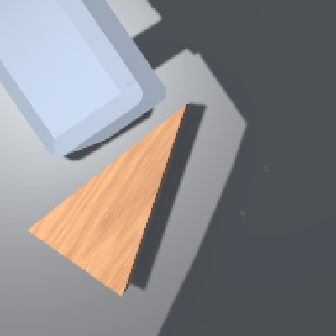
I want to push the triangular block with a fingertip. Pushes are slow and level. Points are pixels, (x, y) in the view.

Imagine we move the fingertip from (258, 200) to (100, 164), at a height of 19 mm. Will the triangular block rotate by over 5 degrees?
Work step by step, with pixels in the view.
In the view, it goes mostly left.
The center of mass is at (116, 206).
The push's line passes above the center of mass.
Pushing left, above the center of mass, turns it counterclockwise.
Answer: Yes.
